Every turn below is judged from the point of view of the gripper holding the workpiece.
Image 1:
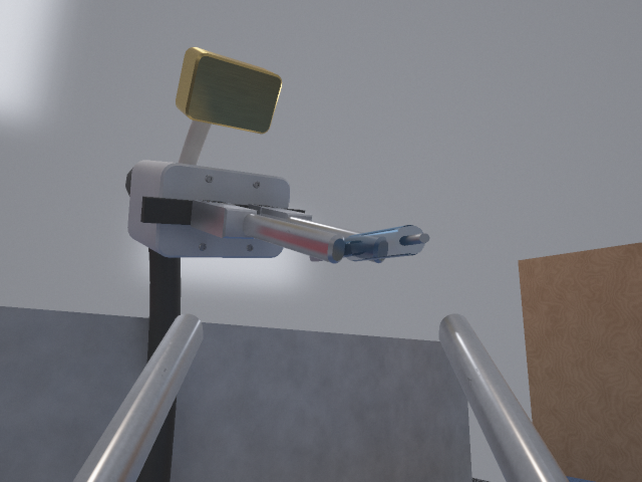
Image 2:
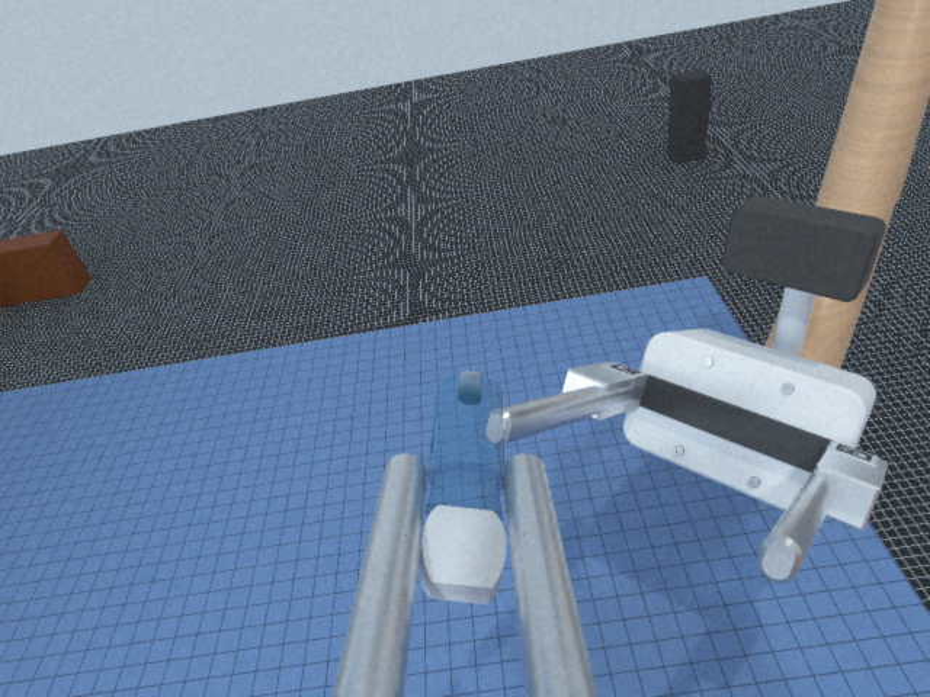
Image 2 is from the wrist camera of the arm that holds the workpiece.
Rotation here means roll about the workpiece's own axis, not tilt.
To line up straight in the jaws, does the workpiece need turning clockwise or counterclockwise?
counterclockwise
